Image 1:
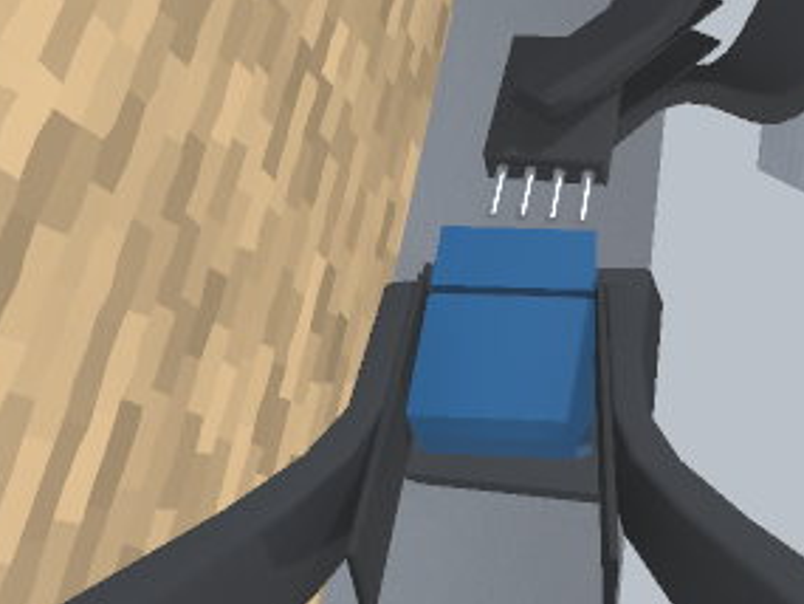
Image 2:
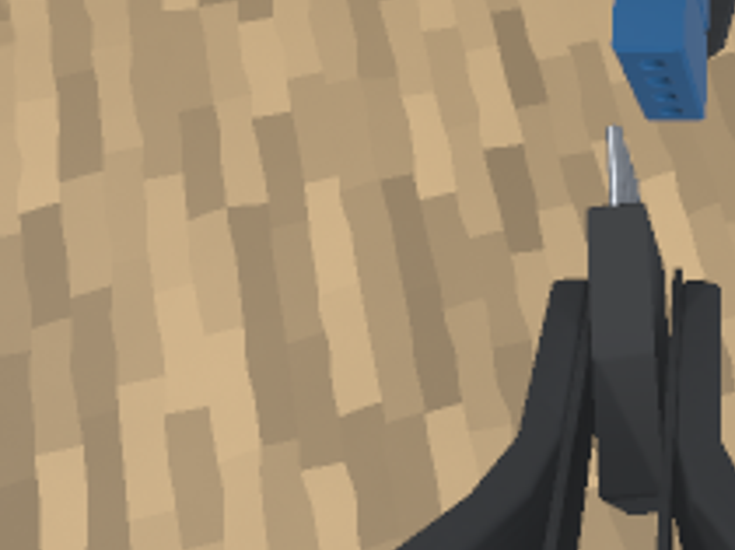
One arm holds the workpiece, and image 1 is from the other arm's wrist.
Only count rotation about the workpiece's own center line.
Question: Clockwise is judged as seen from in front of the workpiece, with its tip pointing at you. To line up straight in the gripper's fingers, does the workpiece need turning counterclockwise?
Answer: Yes

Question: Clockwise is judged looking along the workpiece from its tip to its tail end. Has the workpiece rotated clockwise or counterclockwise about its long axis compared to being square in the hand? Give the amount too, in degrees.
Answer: Clockwise, 4°

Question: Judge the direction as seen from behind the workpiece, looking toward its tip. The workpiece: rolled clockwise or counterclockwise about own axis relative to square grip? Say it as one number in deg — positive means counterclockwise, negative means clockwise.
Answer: 4
